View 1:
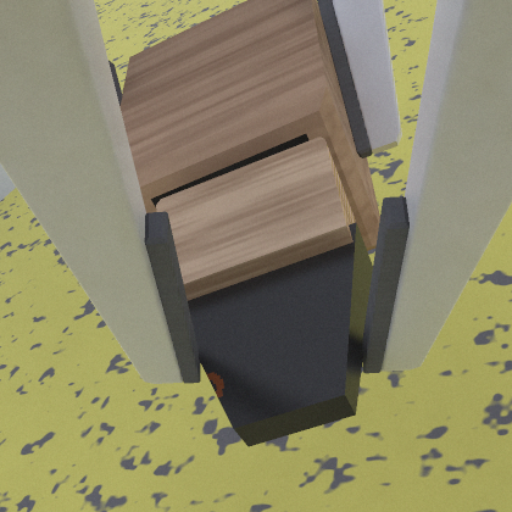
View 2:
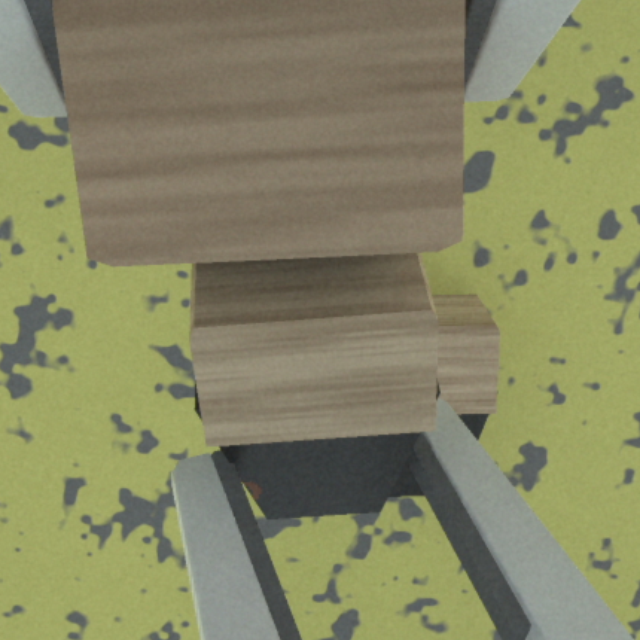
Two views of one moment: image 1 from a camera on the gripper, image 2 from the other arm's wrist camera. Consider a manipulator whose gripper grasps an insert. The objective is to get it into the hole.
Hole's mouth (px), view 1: [247, 210]
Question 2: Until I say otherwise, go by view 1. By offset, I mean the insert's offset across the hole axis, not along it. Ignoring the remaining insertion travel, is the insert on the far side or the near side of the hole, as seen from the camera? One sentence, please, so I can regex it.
It is on the near side.
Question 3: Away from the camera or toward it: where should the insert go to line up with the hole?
Away from it
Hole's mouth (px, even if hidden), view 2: [278, 217]
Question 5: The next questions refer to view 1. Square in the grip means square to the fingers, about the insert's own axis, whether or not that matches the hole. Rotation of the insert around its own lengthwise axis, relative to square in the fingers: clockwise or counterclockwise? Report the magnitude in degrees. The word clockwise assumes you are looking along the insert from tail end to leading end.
Counterclockwise, 18°
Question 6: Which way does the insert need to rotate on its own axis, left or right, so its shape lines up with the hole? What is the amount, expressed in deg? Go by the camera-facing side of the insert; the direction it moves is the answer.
Left, 2°
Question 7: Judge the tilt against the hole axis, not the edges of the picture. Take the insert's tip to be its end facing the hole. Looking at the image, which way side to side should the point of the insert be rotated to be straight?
Right
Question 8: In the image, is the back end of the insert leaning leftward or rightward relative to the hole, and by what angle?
Rightward, 6°
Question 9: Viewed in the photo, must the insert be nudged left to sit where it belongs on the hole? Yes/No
Yes
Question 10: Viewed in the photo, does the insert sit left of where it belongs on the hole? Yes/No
No
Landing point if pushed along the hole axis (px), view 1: [256, 187]
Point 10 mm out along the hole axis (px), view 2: [283, 294]
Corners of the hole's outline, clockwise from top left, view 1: [150, 199], [306, 133], [342, 222], [197, 277]
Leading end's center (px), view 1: [256, 205]
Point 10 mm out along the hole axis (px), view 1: [248, 244]
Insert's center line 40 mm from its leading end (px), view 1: [293, 416]
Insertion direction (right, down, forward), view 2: [-0.08, -0.93, -0.36]
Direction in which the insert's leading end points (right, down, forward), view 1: [-0.12, -0.85, 0.51]
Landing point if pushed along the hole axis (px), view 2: [304, 228]
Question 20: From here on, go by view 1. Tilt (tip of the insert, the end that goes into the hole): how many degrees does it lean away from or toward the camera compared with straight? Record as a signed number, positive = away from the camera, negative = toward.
-12°
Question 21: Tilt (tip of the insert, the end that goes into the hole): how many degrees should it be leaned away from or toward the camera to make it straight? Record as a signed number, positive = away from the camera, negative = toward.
12°
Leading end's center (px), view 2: [306, 271]
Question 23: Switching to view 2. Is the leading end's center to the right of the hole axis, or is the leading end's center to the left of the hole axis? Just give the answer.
Right
